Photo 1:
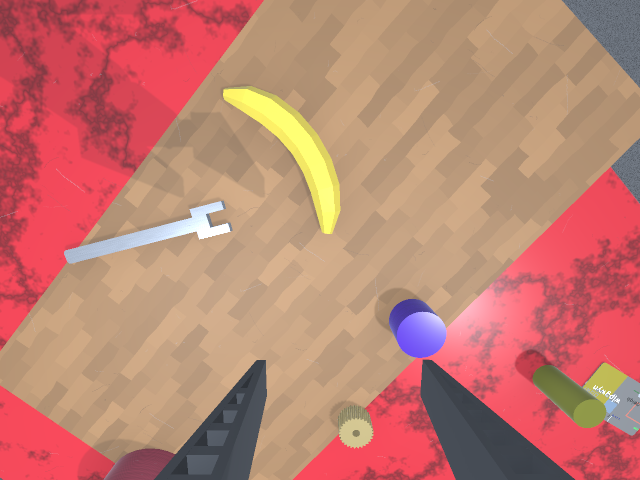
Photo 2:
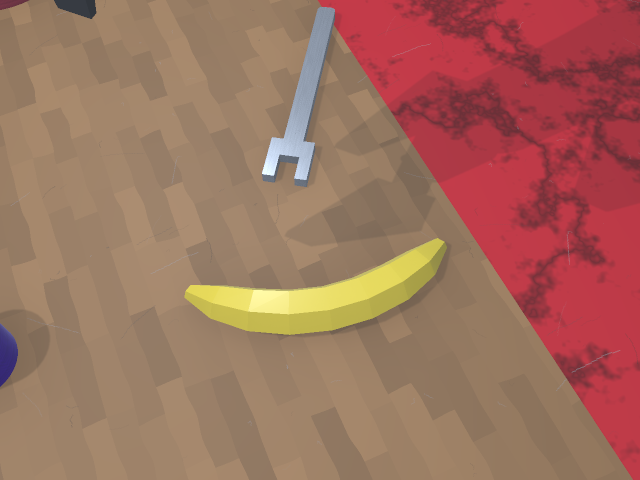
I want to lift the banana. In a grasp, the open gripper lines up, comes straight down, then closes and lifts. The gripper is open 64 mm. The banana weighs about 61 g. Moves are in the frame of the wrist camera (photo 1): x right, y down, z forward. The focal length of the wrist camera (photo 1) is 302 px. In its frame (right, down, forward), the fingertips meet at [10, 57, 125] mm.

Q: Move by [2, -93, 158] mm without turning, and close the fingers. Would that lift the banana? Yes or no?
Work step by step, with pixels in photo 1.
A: Open fingertips: [298, 201] and [366, 201]
Their height above the table: 6 mm
Way in: clear.
The fingers overlap it by 16 mm from their tips.
Width at the pads: 27 mm
Once gripped, the pads press on it about 5° from head-on.
Weight: about 61 g
Center of mass: [298, 149], 55 mm horizontally from the middle of where it's gripped
The pads can hold that.
Answer: Yes

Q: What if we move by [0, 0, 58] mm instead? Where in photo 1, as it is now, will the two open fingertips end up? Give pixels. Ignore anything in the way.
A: [283, 334] and [389, 334]

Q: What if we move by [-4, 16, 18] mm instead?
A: [264, 393] and [399, 393]
